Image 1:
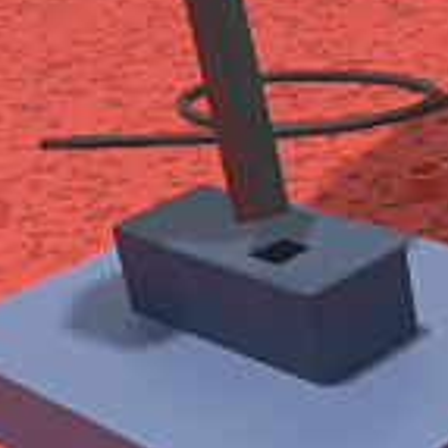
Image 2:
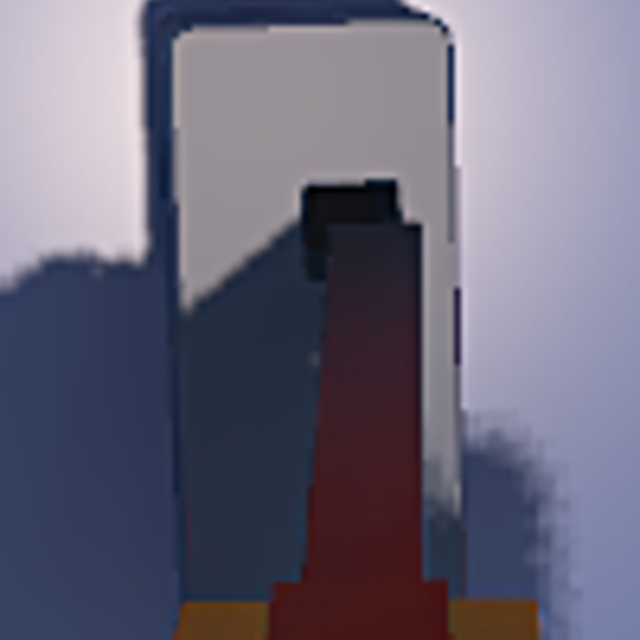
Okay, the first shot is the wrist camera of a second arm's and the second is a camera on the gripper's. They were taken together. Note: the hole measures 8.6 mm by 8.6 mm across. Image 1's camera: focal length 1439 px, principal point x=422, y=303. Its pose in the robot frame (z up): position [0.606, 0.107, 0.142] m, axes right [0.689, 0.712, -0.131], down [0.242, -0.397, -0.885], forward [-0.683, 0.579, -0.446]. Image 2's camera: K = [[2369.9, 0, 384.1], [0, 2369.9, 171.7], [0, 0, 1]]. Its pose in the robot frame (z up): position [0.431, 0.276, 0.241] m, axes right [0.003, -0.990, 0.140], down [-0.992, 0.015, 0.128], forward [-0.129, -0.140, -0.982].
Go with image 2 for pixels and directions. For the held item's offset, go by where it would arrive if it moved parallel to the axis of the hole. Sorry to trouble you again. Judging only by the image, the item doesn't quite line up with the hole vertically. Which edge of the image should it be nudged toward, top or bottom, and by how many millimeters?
Top, 1.6 mm

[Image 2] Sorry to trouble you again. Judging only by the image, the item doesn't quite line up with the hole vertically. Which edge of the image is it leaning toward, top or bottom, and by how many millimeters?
Bottom, 1.6 mm

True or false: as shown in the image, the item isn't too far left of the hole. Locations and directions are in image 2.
True

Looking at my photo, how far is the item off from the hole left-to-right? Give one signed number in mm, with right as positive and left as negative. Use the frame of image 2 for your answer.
+1.2 mm

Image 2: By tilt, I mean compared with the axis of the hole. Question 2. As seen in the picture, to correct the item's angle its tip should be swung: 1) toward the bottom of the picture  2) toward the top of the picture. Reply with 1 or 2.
1

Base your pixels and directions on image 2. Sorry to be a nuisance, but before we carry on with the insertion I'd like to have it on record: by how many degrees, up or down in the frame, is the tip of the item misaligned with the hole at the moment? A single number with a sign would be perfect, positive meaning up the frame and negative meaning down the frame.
+15°

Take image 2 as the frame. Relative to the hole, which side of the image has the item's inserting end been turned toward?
Right

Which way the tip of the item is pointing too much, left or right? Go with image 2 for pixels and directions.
It points too much to the right.
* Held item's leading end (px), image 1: x=263, y=217
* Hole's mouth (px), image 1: x=280, y=251
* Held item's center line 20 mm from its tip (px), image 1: x=239, y=112
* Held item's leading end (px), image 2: x=377, y=262
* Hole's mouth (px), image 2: x=352, y=231
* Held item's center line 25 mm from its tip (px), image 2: x=372, y=400
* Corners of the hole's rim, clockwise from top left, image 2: x=302, y=186, x=398, y=181, x=401, y=276, x=306, y=281
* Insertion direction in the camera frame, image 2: [-0.14, -0.13, 0.98]
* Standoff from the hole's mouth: 7.3 mm
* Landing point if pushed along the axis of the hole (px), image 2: x=366, y=249
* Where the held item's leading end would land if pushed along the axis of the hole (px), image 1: x=270, y=252

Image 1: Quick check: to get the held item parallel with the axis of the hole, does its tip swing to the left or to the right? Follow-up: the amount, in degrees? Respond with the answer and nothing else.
Left, 2°

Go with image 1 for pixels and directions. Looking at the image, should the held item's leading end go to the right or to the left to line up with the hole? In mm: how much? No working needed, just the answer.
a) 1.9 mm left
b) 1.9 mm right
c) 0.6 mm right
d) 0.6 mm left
b
